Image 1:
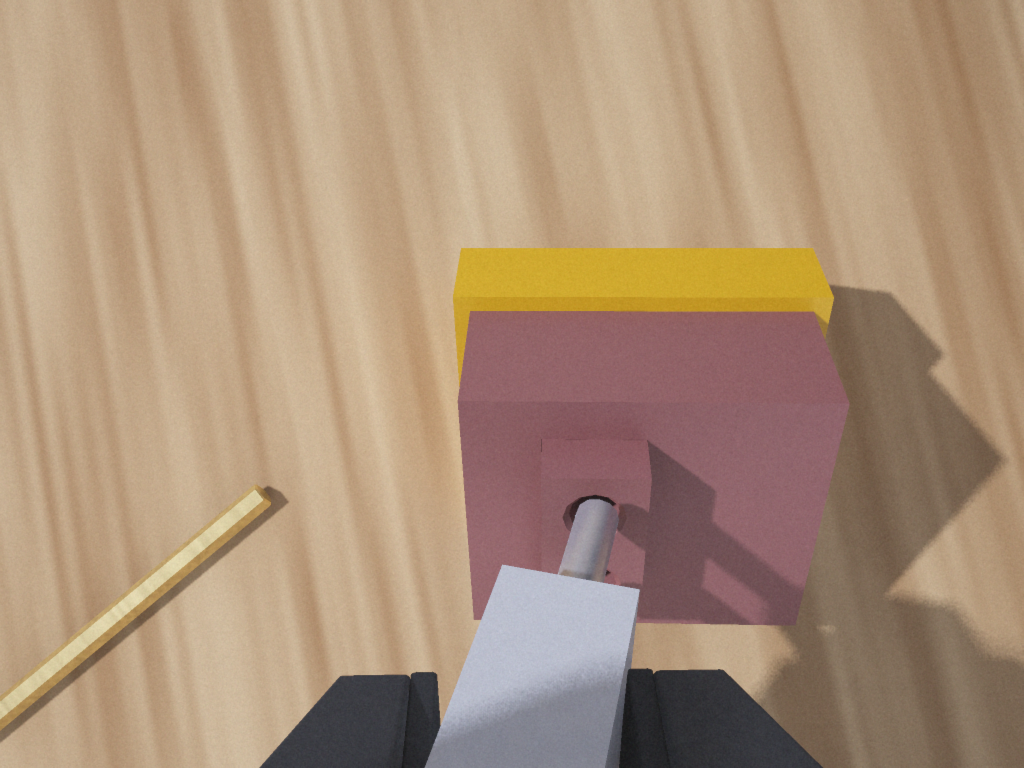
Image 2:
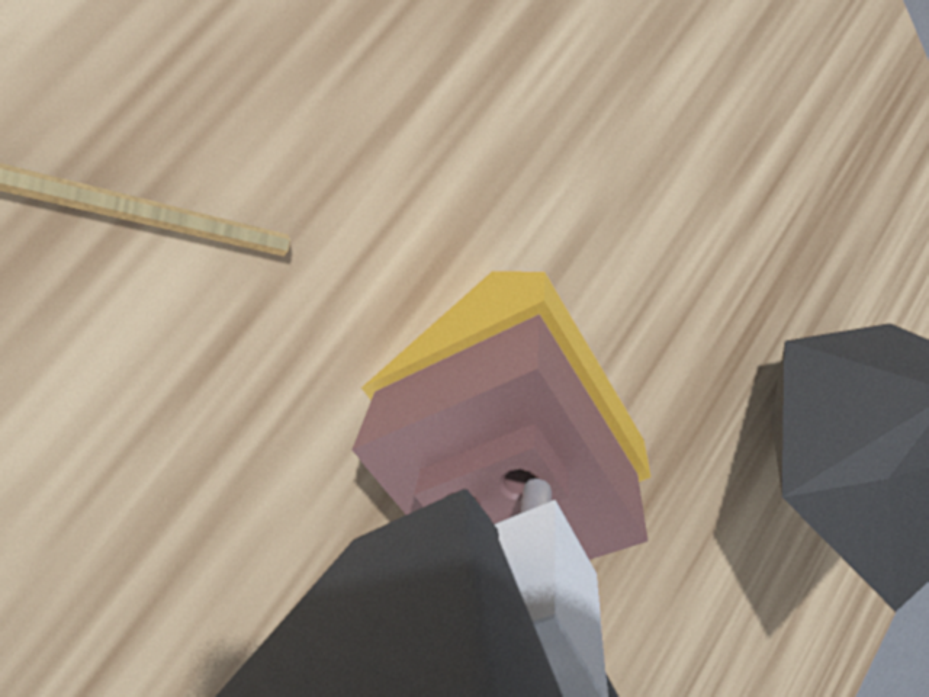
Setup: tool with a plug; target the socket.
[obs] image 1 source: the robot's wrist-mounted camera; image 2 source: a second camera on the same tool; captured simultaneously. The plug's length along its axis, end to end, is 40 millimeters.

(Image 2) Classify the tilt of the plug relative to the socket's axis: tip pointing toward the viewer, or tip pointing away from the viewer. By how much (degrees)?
13.1° away
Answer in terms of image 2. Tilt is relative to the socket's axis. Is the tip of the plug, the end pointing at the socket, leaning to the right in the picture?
Yes
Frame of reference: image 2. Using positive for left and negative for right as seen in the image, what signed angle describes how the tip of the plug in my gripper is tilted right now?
-1.5°
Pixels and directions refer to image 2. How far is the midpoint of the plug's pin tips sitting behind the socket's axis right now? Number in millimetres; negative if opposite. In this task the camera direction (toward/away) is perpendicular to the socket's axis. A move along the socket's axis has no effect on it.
-2
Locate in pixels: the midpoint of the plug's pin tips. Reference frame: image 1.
(594, 556)
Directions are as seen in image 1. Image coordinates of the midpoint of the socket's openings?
(593, 553)
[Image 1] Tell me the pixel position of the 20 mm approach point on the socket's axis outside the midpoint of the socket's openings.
(598, 698)
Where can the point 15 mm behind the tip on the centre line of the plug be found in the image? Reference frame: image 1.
(569, 653)
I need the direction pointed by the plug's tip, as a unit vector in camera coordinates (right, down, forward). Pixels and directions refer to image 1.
[0.24, -0.51, 0.83]
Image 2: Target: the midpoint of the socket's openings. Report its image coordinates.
(490, 496)
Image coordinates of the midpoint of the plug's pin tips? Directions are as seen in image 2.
(505, 504)
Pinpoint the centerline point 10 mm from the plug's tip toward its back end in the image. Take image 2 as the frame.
(501, 539)
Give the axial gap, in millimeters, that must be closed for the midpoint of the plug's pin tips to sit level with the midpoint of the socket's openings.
4 mm
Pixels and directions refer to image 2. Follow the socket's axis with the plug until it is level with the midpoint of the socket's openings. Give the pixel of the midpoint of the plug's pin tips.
(506, 489)
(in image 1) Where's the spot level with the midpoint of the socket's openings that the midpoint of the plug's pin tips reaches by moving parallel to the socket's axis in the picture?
(593, 533)
